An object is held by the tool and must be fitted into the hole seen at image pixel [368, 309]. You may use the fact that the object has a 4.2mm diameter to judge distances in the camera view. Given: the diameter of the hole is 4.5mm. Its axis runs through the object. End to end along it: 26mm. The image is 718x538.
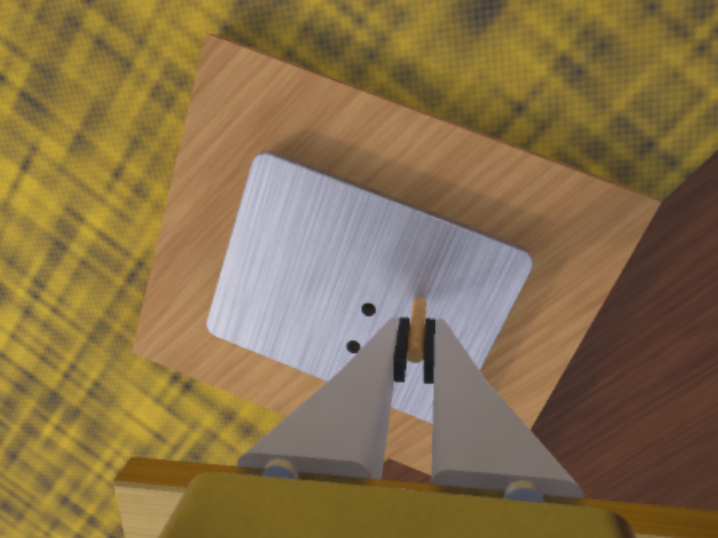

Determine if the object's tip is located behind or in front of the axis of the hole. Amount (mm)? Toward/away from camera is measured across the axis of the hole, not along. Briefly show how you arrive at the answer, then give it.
Tip at (419, 303), hole at (368, 309)
Gap along the axis ≈ 2.2 mm
Pushed straight in, it lands at (419, 299)
Its miss has a component of 20.1 px toward the viewer
Scale that way ≈ 3.08 px/mm
Offset = 20.1 / 3.08 = 6.5 mm
Answer: in front, 6.5 mm
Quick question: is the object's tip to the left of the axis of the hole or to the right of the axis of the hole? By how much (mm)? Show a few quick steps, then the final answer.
Tip at (419, 303), hole at (368, 309)
Gap along the axis ≈ 2.2 mm
Pushed straight in, it lands at (419, 299)
Its miss has a component of 48.6 px to the right
Scale that way ≈ 3.45 px/mm
Offset = 48.6 / 3.45 = 14.1 mm
Answer: right, 14.1 mm
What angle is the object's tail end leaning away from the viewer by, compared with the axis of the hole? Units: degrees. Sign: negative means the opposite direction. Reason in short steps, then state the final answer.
If it were straight, the object would be seen about 27° from end-on
It's seen about 27° from end-on
Its tail end leans 27 - 27 = 0°
Answer: 0
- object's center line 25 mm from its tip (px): (415, 352)
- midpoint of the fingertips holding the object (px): (417, 327)
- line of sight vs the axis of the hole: 29 deg
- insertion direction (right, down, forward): [0.16, -0.28, 0.95]
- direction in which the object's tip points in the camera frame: [0.16, -0.28, 0.95]
